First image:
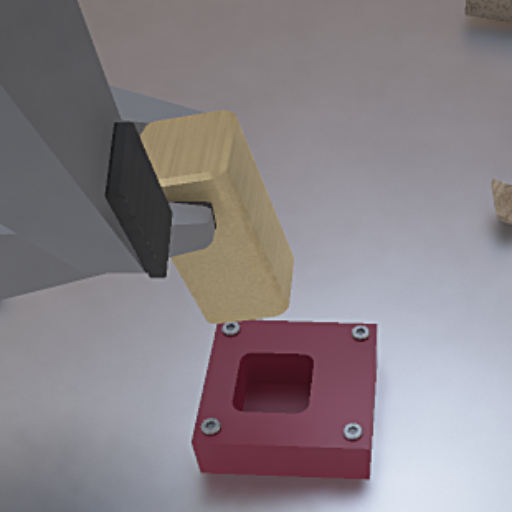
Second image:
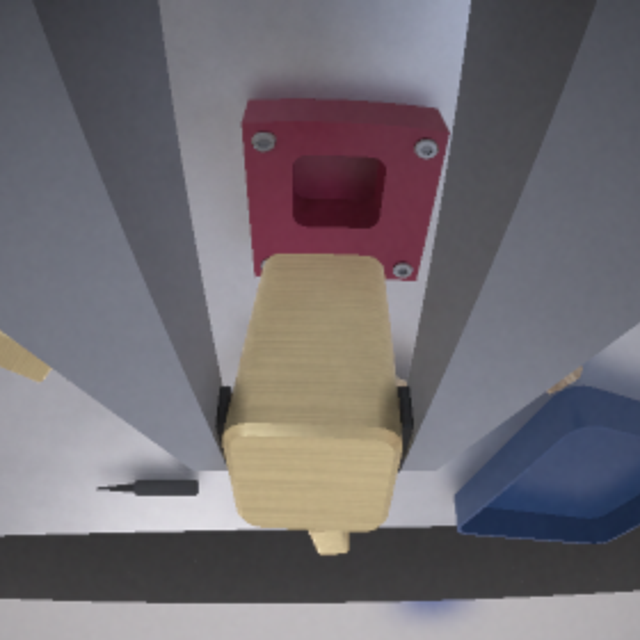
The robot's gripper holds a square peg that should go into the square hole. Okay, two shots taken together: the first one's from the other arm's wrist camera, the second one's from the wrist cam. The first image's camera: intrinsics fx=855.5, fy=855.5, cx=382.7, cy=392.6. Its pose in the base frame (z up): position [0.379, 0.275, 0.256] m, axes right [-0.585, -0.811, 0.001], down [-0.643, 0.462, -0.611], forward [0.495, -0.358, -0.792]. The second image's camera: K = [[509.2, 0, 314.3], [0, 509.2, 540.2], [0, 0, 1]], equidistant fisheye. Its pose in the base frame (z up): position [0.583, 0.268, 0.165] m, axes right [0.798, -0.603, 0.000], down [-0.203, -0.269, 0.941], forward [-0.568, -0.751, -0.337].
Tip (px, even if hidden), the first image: [251, 289]
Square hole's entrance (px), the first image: [273, 382]
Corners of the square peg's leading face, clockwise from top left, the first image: [219, 265], [292, 256], [285, 315], [209, 324]
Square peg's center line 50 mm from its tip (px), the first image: [182, 147]
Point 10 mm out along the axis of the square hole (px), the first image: [270, 362]
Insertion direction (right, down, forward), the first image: [0.00, 0.61, 0.79]
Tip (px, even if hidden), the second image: [323, 301]
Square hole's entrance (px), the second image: [337, 193]
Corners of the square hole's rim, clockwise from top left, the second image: [292, 154], [388, 158], [378, 229], [292, 226]
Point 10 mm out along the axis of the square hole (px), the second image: [339, 211]
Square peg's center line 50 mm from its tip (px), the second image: [311, 485]
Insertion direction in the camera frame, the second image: [0.00, -0.94, 0.34]
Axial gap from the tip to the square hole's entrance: 47.5 mm
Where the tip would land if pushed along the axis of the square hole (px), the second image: [321, 189]
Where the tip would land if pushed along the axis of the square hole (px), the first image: [269, 393]
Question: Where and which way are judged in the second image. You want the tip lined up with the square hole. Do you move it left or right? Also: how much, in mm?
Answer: Right, 4.5 mm
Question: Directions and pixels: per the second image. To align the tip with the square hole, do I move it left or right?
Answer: Right
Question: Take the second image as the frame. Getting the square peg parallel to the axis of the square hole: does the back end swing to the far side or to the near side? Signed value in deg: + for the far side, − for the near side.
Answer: +12
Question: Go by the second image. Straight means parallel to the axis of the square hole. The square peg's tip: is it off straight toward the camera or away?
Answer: Away, by 12°.
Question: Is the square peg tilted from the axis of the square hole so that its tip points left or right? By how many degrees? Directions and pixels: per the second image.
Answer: Right, 2°
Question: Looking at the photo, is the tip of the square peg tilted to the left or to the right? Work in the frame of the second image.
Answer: To the right.
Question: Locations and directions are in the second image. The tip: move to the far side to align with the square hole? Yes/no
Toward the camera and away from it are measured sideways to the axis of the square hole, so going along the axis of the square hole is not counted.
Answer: Yes
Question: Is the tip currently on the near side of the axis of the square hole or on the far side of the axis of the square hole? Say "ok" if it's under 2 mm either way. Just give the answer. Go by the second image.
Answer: ok
